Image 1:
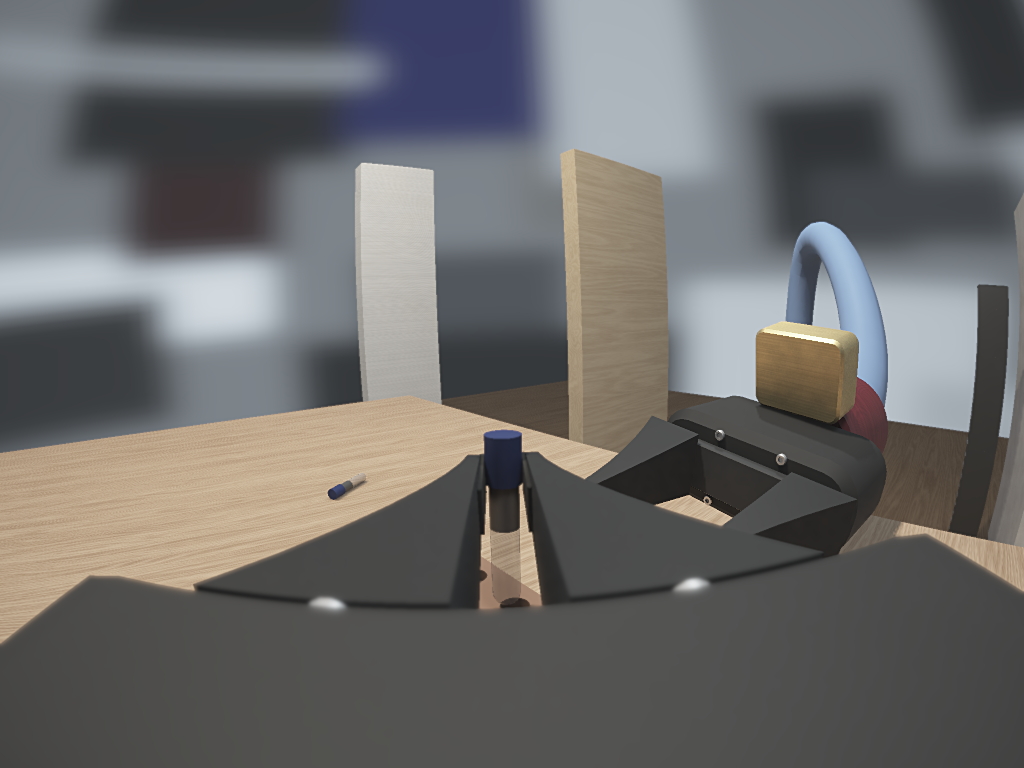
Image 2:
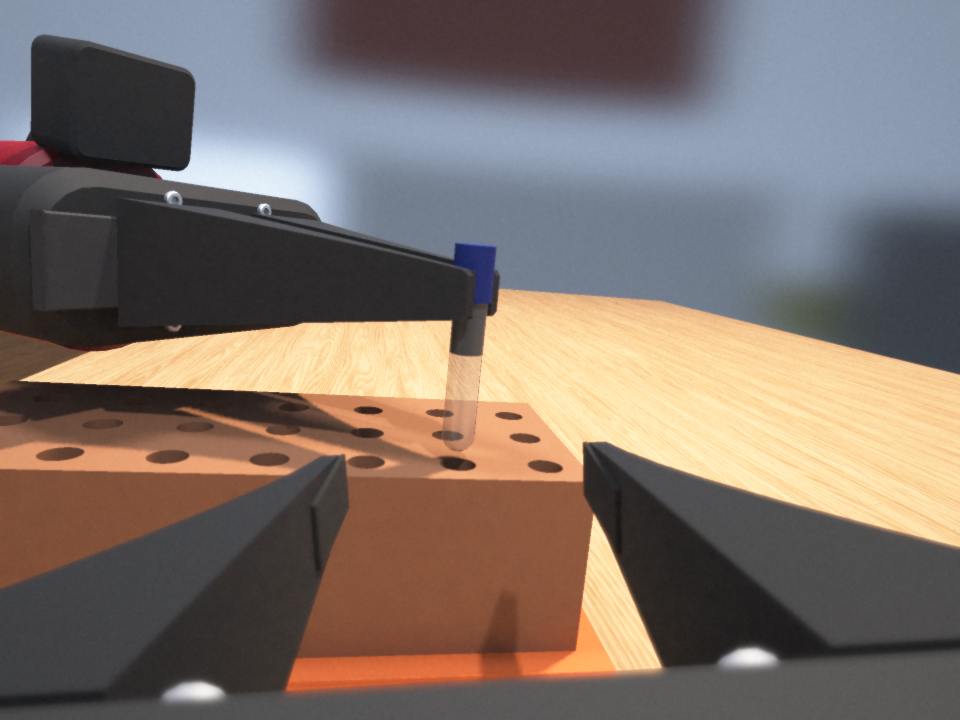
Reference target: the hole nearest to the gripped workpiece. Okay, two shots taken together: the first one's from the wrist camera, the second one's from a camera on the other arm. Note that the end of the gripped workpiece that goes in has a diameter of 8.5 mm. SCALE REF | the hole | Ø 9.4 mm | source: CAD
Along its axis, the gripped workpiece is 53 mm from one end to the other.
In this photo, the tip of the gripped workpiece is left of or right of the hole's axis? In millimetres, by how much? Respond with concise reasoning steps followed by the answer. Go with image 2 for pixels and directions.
Tip at (457, 450), hole at (458, 464)
Gap along the axis ≈ 2.7 mm
Pushed straight in, it lands at (456, 460)
Its miss has a component of 2.2 px left
Scale that way ≈ 3.85 px/mm
Offset = 2.2 / 3.85 = 0.6 mm
=> Left, 0.6 mm
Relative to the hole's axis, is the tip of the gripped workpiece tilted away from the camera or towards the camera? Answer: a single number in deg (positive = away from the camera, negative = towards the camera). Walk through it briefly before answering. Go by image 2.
If it were straight, the gripped workpiece would be seen about 71° from end-on
It's seen about 70° from end-on
Its top leans 71 - 70 = 1° towards the camera, so its tip points away from the camera
=> 1
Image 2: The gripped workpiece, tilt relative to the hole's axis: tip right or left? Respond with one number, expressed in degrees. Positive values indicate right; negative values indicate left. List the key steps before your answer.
Tip at (457, 450)
50 mm back along its center line: (474, 257)
If it were straight, that would be at (473, 257)
The difference has a component of 1.4 px right
At about 4.07 px/mm, that's 1.4 / 4.07 = 0.3 mm
Its top leans asin(0.3 / 50) = 0° that way
=> 0
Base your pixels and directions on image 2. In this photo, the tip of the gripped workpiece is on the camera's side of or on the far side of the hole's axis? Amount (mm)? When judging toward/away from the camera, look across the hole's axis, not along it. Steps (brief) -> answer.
Image 2: tip at (457, 450), hole at (458, 464)
Image 1: tip at (506, 602), hole at (514, 605)
Let g be the gap along the axis, d the offset away from image 2's camera, and s the offset to the right in image 2
s ≈ -0.6 mm
In image 2 it looks 3.6 mm out along the axis: 0.94 g + 0.35 d = 3.6
In image 1 it looks -2.4 mm across the axis (right is positive): -0.89 d - 0.46 s = -2.4
Solving: g = 2.7 mm, d = 3.0 mm
=> Far side, 3.0 mm
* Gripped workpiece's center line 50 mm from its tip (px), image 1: (502, 445)
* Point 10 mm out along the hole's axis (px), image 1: (513, 579)
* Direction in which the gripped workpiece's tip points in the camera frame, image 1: [0.02, 0.99, 0.13]
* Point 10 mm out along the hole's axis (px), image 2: (461, 426)
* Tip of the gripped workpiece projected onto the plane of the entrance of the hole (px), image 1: (507, 609)
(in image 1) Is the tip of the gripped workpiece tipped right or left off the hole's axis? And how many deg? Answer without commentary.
Left, 1°
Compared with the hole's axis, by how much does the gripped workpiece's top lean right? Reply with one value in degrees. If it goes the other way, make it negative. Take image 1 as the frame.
1
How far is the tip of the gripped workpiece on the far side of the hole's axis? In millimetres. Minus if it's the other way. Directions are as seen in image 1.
-1.8
